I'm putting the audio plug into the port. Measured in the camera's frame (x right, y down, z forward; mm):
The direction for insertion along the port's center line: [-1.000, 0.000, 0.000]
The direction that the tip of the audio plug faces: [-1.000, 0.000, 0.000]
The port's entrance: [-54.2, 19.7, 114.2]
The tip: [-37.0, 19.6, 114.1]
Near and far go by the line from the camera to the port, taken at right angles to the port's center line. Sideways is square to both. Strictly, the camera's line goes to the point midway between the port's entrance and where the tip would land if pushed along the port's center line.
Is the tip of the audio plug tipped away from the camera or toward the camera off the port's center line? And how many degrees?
0 deg
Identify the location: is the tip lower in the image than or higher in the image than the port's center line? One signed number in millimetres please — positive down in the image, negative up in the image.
0
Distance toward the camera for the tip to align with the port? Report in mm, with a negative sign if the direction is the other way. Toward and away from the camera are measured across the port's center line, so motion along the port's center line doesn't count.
0
